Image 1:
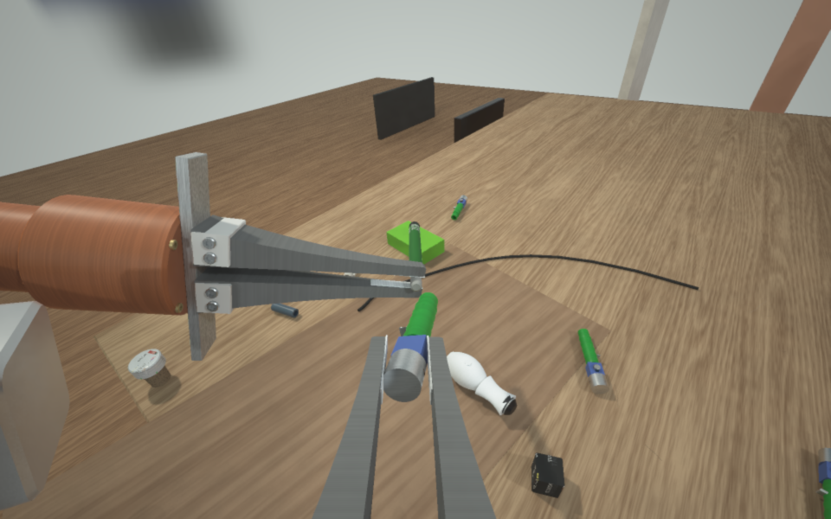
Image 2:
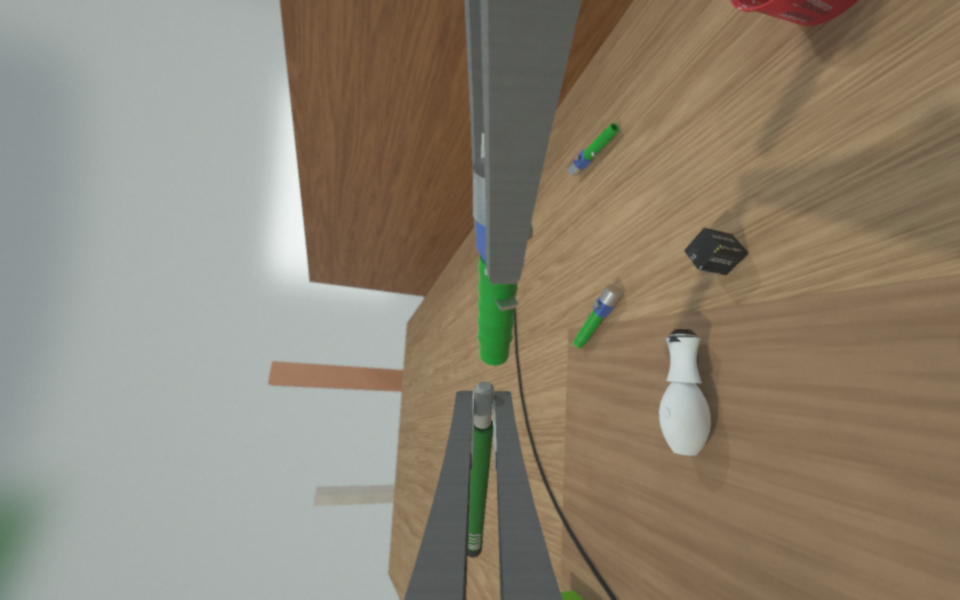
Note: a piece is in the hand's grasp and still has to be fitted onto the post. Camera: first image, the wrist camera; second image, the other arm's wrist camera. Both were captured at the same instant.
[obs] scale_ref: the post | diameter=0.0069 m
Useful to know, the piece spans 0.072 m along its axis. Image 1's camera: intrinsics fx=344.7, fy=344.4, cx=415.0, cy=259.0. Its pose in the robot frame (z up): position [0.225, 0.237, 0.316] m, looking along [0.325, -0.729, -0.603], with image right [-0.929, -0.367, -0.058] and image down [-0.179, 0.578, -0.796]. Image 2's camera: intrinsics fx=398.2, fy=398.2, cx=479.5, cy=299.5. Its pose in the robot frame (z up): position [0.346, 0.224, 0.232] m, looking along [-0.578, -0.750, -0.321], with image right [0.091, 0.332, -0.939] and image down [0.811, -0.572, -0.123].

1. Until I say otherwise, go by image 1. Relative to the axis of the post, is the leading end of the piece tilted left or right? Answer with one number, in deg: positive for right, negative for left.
10.8
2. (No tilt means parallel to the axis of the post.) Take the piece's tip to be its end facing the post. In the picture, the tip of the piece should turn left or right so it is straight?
left
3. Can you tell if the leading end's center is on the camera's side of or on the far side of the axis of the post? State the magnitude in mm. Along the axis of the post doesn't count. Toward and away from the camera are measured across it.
4.5 mm to the far side
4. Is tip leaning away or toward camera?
away
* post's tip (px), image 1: x=416, y=287
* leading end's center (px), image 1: x=428, y=300
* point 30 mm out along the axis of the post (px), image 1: x=417, y=315
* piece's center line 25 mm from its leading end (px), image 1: x=421, y=322
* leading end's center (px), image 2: x=494, y=354
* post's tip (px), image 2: x=484, y=385
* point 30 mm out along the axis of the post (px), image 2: x=490, y=317
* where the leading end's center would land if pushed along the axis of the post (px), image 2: x=492, y=372
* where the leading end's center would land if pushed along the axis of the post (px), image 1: x=427, y=293
